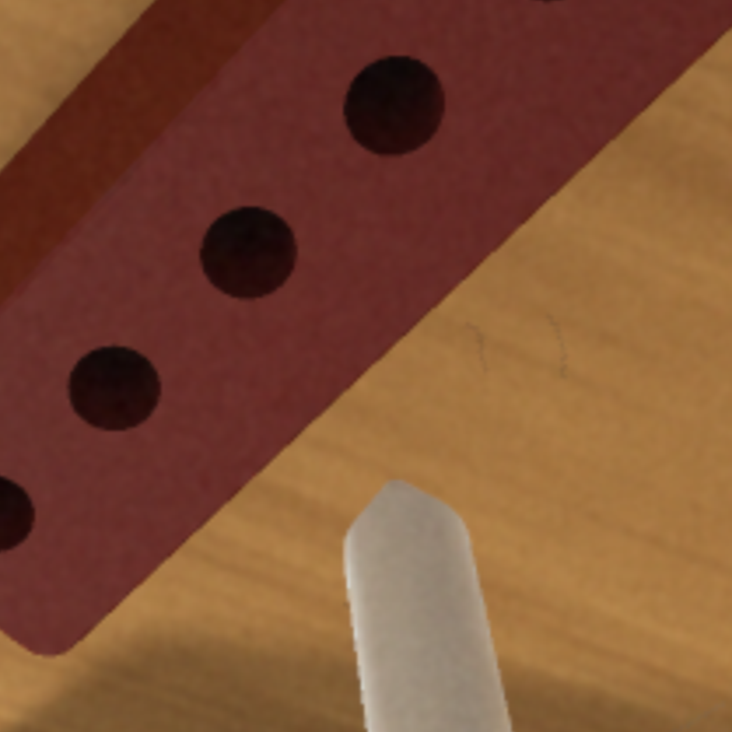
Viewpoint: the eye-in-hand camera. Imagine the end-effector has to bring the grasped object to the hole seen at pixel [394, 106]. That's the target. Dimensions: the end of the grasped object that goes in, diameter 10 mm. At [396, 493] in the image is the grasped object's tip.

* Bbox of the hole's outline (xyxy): [344, 55, 444, 156]
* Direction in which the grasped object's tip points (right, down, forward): [-0.01, -0.64, 0.77]
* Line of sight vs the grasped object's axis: 30°
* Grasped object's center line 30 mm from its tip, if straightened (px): [436, 699]
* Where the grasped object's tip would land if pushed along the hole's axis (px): [330, 152]
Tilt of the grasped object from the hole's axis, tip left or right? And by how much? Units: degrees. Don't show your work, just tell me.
0°
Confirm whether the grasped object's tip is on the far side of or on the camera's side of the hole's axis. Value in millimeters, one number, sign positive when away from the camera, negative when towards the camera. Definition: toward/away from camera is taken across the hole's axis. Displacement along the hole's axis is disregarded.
2.9
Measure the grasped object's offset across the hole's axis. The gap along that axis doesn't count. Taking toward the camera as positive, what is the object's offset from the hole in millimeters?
-2.9 mm
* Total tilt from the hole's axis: 0°
